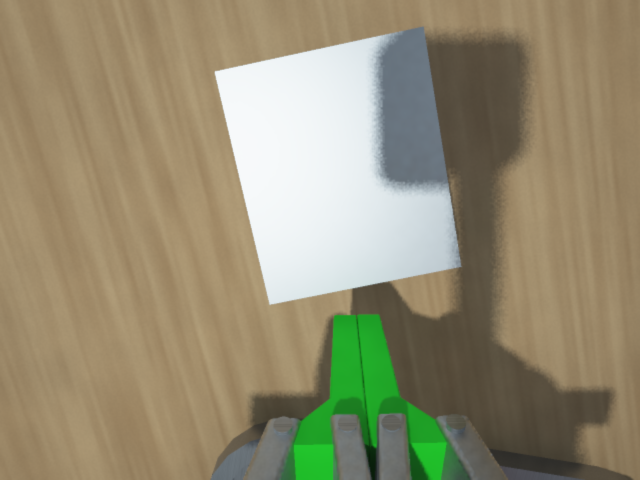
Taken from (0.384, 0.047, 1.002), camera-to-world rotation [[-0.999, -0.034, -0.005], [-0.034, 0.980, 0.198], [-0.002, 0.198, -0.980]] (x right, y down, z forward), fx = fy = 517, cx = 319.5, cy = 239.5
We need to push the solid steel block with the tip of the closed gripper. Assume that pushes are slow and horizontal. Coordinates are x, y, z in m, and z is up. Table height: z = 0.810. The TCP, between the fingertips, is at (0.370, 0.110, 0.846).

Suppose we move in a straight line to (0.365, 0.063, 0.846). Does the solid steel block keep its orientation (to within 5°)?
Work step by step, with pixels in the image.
The push goes from (356, 339) to (383, 194).
In the image, it goes mostly up.
The center of mass is at (340, 168).
The push's line passes right of the center of mass.
Pushing up, right of the center of mass, turns it counterclockwise.
Answer: No
